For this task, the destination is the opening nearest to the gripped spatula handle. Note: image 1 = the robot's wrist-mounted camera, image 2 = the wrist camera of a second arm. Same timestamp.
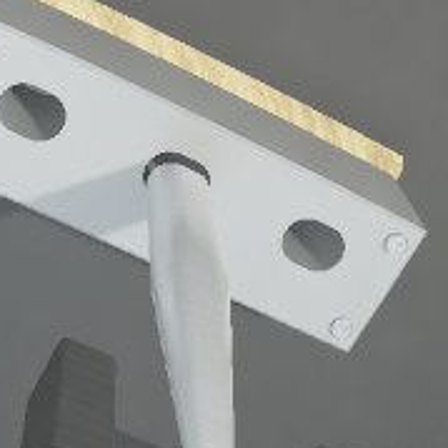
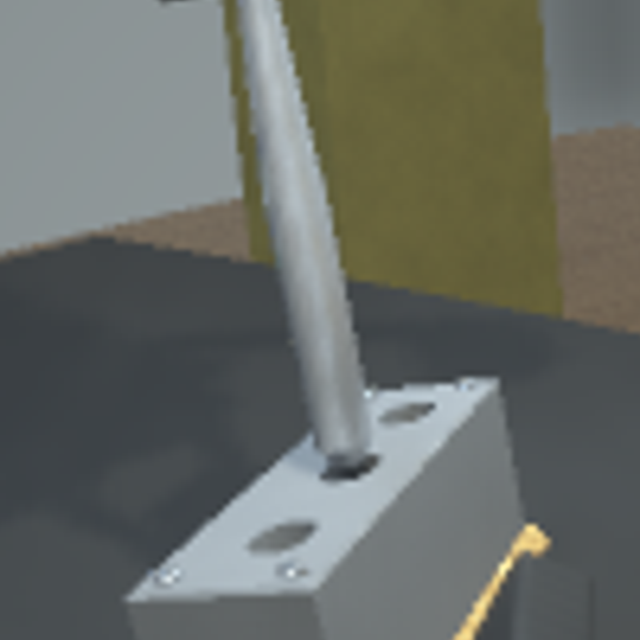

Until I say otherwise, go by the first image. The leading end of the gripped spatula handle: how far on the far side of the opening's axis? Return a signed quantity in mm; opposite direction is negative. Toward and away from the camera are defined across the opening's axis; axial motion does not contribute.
0.0
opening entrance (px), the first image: (177, 180)
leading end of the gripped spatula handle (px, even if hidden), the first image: (177, 182)
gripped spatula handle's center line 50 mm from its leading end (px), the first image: (190, 289)
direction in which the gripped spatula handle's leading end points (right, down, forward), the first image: [0.00, -0.47, 0.88]
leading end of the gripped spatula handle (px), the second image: (349, 460)
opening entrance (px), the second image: (351, 468)
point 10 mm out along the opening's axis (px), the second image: (340, 419)
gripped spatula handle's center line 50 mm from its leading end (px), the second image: (295, 203)
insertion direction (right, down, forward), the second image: [0.16, 0.93, 0.35]
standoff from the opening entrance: 1.6 mm
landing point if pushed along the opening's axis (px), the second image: (351, 468)
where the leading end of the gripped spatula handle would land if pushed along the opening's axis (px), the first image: (177, 180)
